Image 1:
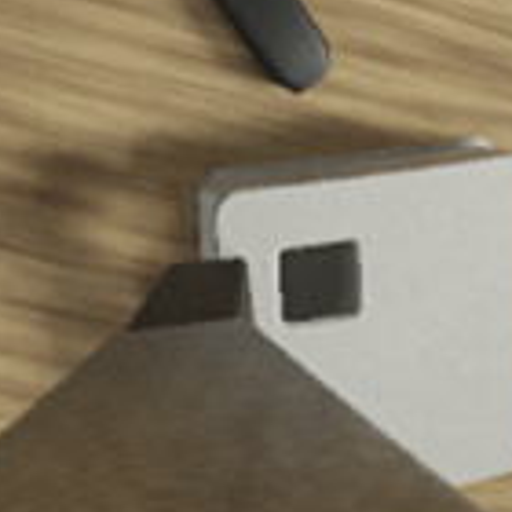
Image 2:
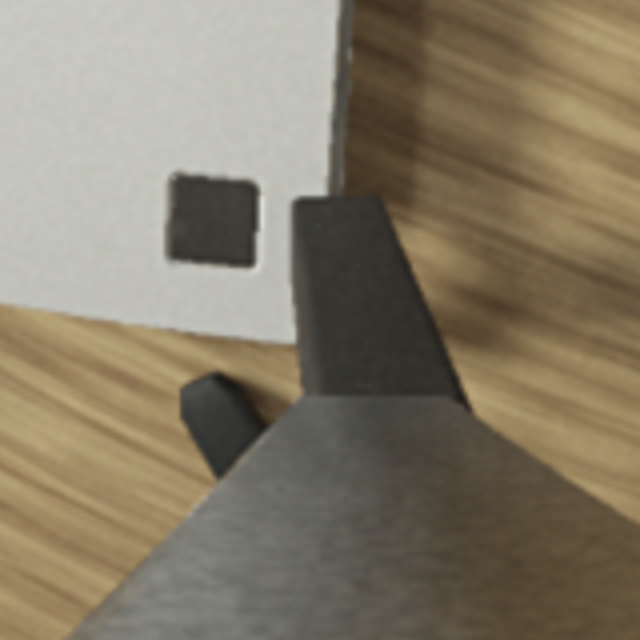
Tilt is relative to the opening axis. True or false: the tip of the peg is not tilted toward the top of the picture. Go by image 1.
True

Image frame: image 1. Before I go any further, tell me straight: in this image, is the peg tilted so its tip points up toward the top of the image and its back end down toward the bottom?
No

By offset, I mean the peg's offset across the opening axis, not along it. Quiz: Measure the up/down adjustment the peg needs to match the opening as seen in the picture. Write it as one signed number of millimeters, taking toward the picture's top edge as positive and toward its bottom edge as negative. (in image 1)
+1.3 mm

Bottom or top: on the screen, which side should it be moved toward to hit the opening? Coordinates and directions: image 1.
top

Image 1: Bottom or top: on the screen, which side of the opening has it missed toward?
bottom

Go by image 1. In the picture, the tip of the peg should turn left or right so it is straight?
left

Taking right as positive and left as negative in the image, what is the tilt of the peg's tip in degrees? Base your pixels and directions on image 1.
12.3°

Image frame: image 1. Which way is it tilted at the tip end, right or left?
right

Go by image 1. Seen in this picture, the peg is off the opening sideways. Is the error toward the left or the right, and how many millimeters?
Toward the left, 23.8 mm
